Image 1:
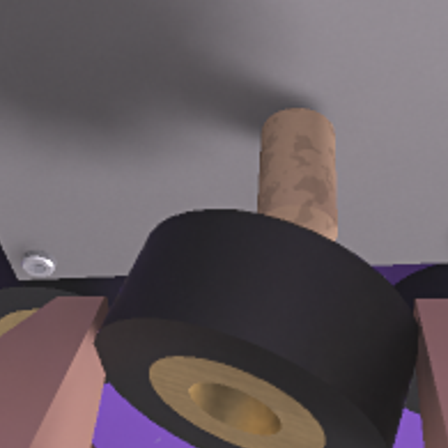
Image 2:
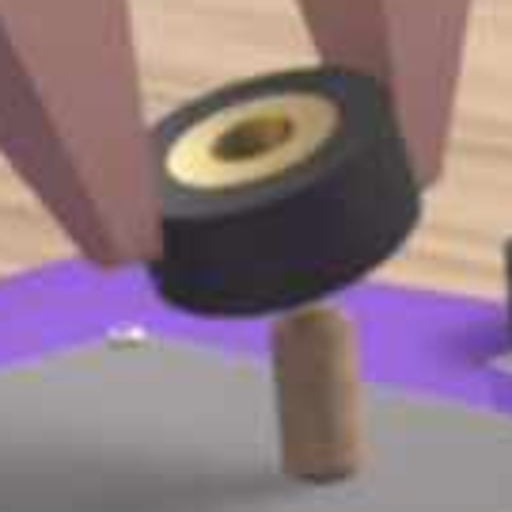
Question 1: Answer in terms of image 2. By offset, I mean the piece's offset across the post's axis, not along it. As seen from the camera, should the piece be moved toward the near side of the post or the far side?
far

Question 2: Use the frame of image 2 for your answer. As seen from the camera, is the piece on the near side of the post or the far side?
near

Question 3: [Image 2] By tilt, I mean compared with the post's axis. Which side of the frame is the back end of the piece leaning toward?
Left

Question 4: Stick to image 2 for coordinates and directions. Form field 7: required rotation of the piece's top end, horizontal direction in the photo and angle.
Right, 12°

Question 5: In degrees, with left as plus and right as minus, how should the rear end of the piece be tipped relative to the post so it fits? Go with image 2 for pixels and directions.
-12°

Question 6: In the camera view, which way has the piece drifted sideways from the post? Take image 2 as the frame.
To the left

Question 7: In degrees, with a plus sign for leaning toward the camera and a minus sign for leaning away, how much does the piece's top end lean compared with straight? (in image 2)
+14°

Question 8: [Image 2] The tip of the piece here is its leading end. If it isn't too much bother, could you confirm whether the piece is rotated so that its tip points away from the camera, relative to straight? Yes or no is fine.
Yes

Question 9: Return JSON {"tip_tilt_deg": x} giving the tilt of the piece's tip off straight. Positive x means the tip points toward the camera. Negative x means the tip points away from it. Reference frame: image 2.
{"tip_tilt_deg": -14}
